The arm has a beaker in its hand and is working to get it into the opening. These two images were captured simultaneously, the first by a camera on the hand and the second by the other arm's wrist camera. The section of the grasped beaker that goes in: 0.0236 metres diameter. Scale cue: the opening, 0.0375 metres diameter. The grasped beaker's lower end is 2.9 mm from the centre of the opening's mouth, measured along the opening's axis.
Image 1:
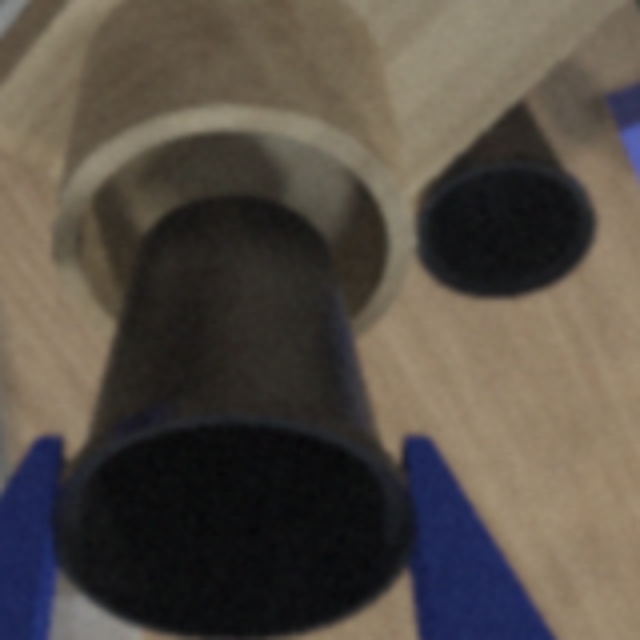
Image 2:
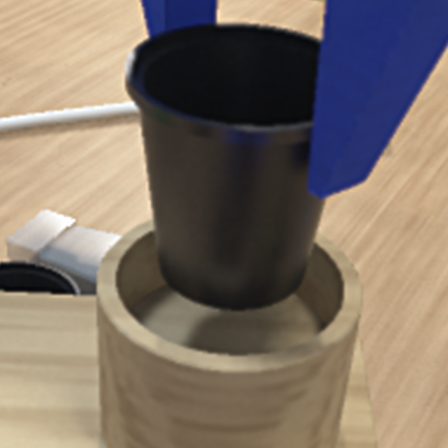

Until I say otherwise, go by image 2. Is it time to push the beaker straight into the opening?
Yes. It's lined up and straight, so push it straight in.
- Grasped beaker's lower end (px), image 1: [233, 270]
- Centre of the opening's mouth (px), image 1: [233, 253]
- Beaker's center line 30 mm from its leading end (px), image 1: [233, 501]
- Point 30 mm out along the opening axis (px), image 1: [233, 474]
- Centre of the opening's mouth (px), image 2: [231, 278]
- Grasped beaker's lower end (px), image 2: [232, 264]
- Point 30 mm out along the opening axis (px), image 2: [243, 114]
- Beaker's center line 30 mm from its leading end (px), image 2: [245, 95]
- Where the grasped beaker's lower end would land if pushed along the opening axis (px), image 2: [231, 278]
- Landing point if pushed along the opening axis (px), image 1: [233, 253]
